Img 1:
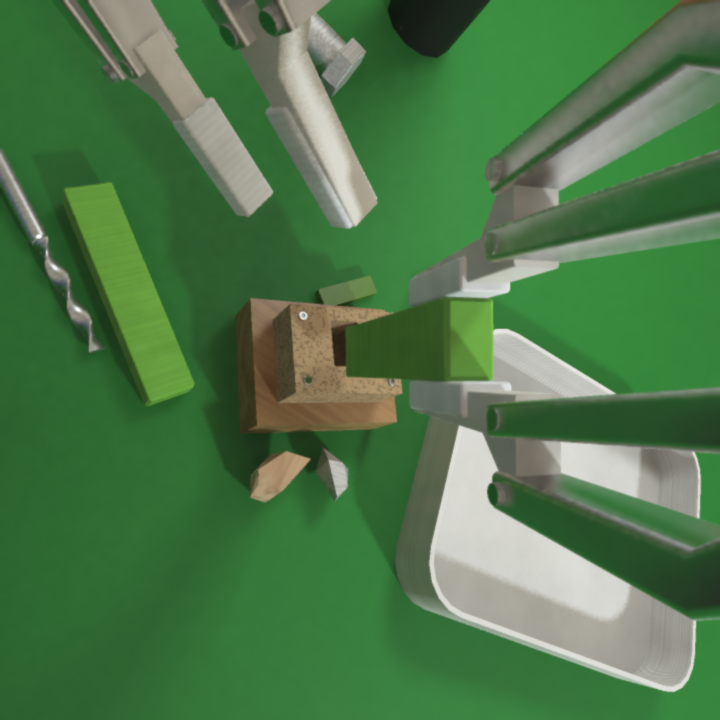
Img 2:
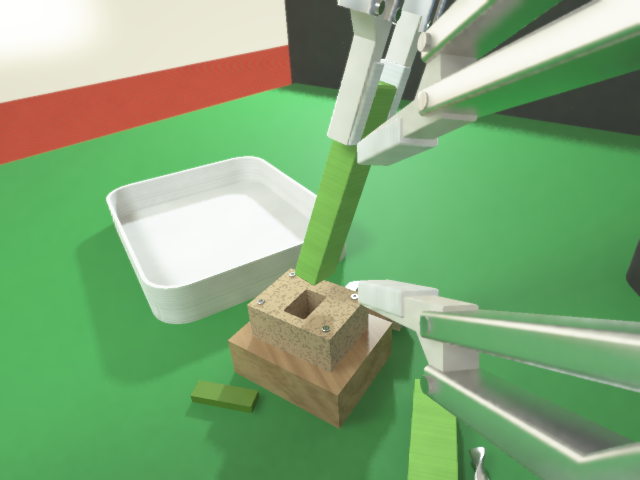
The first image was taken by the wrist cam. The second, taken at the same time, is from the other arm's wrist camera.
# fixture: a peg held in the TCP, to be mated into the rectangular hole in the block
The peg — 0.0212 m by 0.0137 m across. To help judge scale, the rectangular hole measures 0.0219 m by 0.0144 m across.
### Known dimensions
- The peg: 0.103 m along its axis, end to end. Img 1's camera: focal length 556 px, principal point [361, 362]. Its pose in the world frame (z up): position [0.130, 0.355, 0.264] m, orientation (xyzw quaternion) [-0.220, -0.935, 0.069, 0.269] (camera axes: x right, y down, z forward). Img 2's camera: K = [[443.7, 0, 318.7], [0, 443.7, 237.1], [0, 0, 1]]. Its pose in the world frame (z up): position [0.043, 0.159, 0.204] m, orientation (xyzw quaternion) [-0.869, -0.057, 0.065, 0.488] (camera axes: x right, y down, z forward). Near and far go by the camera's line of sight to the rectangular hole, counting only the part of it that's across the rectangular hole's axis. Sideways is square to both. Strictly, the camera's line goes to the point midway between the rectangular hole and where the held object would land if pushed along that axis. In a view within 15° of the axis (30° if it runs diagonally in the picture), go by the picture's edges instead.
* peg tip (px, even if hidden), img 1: [360, 352]
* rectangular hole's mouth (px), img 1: [346, 343]
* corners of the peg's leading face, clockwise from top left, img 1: [347, 329], [373, 330], [373, 374], [347, 374]
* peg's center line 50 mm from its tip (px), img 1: [399, 347]
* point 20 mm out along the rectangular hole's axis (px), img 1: [367, 330]
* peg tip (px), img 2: [314, 274]
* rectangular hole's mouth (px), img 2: [305, 303]
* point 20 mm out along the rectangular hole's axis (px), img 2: [302, 273]
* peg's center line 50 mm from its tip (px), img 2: [340, 190]
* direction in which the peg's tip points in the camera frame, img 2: [-0.26, 0.86, 0.44]
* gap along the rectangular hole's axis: 14.8 mm
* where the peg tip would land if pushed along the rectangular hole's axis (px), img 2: [316, 296]
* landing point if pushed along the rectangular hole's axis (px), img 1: [345, 360]

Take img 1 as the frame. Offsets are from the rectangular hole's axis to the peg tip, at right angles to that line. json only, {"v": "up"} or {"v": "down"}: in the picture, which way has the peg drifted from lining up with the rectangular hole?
{"v": "down"}

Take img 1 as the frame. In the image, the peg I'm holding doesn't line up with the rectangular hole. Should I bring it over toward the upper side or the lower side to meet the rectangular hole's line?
upper

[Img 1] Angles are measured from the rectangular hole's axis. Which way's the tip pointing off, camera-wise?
Away from the camera.

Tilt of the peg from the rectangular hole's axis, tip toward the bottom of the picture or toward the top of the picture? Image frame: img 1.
up

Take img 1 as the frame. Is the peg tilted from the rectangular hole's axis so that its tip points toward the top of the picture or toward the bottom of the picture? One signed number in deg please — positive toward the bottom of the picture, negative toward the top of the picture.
-5

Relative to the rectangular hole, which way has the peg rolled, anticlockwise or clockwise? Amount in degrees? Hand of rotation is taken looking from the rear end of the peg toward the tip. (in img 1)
0 degrees

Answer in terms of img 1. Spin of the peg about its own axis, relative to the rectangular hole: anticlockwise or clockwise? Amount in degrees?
0 degrees

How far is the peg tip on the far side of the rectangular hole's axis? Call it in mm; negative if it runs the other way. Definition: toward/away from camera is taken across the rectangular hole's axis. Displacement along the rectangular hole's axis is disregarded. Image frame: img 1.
-5.2

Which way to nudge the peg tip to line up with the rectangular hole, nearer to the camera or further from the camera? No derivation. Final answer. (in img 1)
further

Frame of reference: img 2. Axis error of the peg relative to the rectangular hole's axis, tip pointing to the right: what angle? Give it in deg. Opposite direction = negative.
-19

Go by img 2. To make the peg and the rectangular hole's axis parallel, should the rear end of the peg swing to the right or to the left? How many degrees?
left, 19 degrees

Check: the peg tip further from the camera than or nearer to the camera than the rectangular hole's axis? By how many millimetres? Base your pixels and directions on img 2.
further, 5.5 mm

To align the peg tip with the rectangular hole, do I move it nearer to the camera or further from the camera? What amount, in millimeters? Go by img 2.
nearer, 5.5 mm

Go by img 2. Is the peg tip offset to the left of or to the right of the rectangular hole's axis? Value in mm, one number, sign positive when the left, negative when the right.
-6.2
